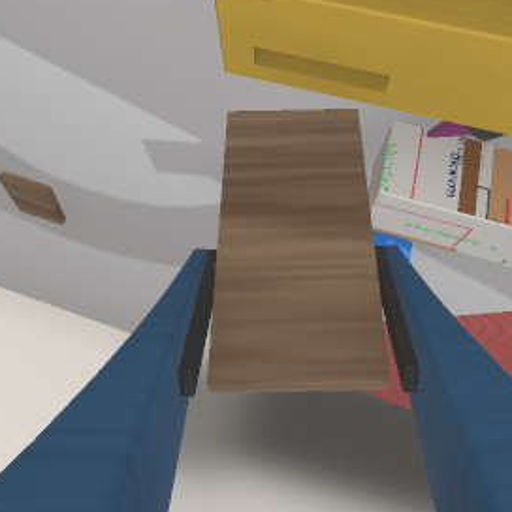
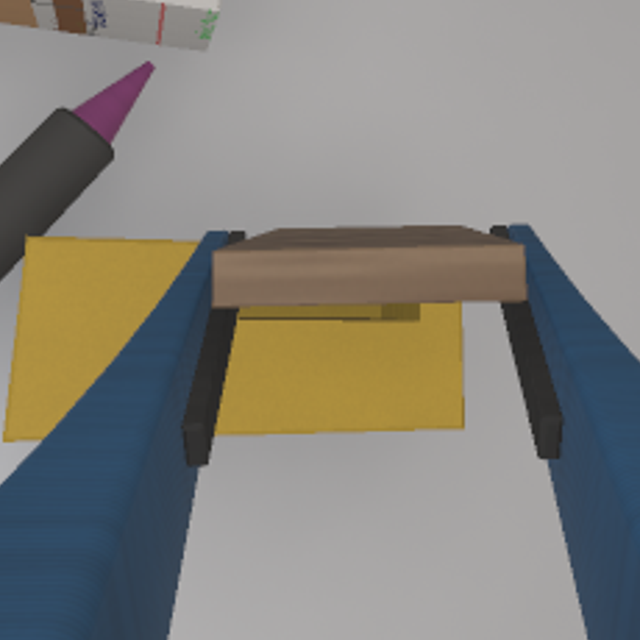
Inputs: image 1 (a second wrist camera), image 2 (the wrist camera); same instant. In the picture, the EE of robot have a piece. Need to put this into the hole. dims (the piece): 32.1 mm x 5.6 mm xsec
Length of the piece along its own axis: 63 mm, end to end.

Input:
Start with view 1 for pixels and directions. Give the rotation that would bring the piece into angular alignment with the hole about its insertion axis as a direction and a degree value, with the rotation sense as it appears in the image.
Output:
clockwise 3 deg
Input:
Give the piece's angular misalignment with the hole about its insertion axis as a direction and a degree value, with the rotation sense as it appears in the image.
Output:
anticlockwise 3 deg
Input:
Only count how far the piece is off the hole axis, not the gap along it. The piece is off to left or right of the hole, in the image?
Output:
Left
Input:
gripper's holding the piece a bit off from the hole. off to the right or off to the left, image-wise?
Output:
to the left
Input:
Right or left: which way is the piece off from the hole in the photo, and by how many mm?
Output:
Left, 2.9 mm
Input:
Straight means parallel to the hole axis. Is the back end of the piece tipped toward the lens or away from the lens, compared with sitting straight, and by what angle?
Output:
Toward the lens, 9°
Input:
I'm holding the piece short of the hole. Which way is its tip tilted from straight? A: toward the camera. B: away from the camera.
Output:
B
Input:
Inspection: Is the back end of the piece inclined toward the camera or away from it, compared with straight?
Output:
The back end is inclined 9° toward the camera.
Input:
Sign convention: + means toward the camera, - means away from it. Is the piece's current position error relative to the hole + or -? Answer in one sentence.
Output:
The error is -.
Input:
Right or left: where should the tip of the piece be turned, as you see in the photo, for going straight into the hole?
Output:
right
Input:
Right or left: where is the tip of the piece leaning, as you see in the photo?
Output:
left
